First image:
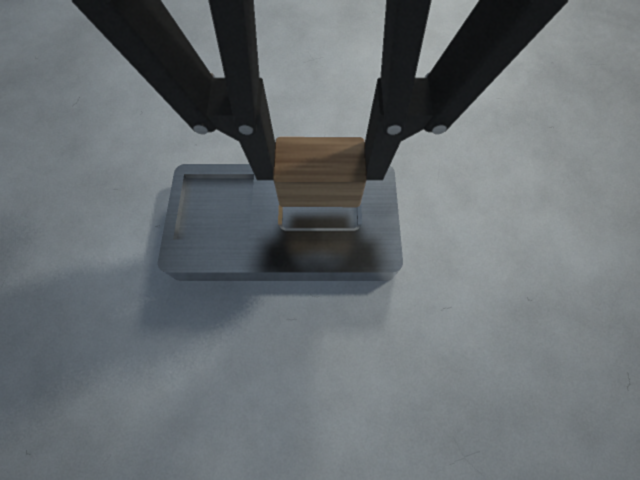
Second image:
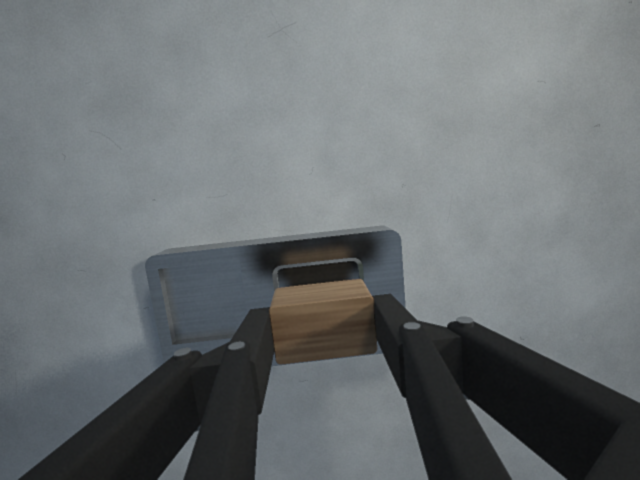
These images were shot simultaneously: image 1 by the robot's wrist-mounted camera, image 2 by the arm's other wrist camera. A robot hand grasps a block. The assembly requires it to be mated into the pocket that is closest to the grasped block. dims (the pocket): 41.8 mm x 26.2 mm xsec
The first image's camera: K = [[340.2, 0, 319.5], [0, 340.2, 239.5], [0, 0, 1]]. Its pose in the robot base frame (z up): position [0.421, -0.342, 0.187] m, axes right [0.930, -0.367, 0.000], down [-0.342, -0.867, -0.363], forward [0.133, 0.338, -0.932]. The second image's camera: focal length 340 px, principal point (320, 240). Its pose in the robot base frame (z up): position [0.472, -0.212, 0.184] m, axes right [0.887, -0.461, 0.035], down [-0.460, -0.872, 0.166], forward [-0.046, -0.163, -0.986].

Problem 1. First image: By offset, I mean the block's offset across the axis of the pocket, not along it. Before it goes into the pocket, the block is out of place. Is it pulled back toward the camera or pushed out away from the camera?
Pulled back
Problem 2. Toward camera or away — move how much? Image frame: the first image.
1.0 mm away from the camera.
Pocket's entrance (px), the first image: (320, 205)
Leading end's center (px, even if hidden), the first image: (319, 185)
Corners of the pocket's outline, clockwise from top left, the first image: (283, 184), (356, 184), (358, 227), (281, 227)
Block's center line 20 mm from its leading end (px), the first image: (320, 162)
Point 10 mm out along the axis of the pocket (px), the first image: (320, 196)
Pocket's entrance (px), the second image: (319, 290)
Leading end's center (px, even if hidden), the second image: (321, 308)
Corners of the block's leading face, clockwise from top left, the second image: (274, 289), (362, 279), (366, 328), (281, 337)
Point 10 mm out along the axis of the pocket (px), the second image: (320, 297)
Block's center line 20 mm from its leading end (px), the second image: (323, 327)
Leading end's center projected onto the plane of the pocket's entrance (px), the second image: (319, 292)
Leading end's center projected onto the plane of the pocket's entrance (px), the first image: (319, 207)
